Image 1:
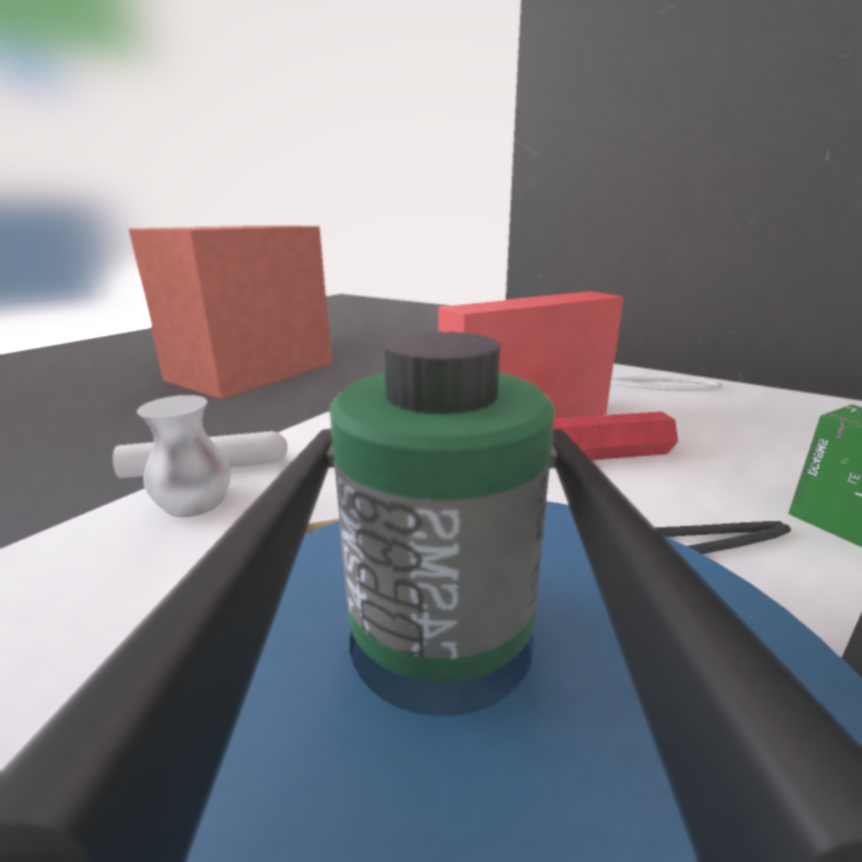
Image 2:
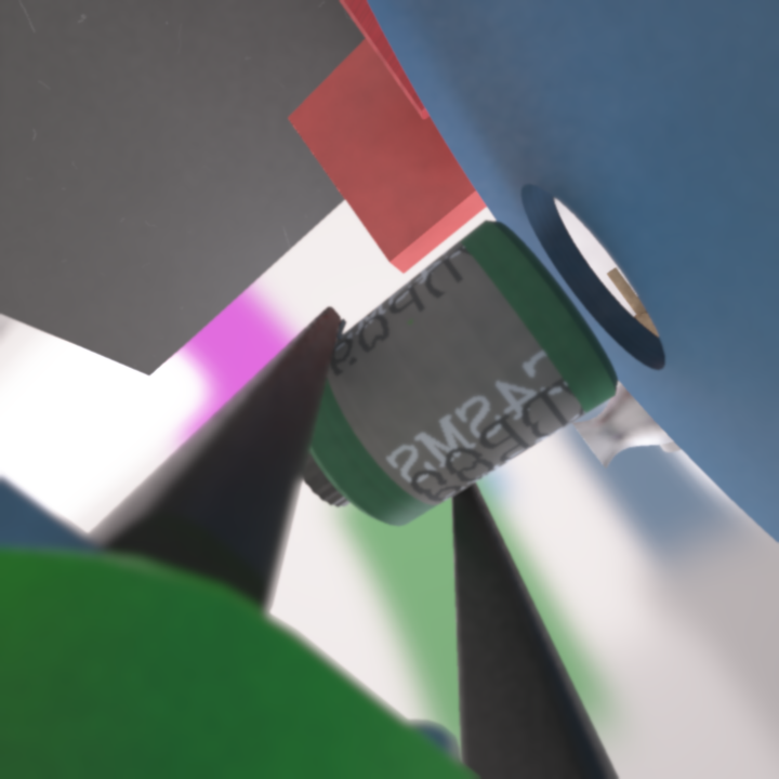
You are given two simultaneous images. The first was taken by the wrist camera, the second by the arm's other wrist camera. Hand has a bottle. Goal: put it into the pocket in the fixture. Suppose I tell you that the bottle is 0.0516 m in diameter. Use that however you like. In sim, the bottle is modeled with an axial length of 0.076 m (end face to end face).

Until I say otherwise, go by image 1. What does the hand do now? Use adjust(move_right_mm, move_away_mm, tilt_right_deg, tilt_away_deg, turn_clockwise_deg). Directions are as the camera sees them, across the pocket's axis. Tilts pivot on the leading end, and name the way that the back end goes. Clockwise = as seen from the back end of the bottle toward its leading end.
adjust(0.0, 0.3, 0, 0, 0)
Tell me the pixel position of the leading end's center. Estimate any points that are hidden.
(441, 608)
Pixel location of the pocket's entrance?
(441, 632)
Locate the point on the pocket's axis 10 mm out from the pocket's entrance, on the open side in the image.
(441, 605)
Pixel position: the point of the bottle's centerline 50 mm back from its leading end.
(441, 448)
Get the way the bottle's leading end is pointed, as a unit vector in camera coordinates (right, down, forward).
[0.01, 0.92, 0.40]
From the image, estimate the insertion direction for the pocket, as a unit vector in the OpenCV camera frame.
[0.01, 0.92, 0.40]
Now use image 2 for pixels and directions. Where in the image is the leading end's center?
(554, 303)
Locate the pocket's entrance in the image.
(587, 279)
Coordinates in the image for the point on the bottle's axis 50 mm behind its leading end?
(392, 417)
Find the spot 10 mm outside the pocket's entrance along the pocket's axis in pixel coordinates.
(550, 305)
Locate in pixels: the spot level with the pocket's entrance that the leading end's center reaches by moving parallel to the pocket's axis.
(587, 279)
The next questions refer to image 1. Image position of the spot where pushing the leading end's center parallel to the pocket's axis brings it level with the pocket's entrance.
(441, 632)
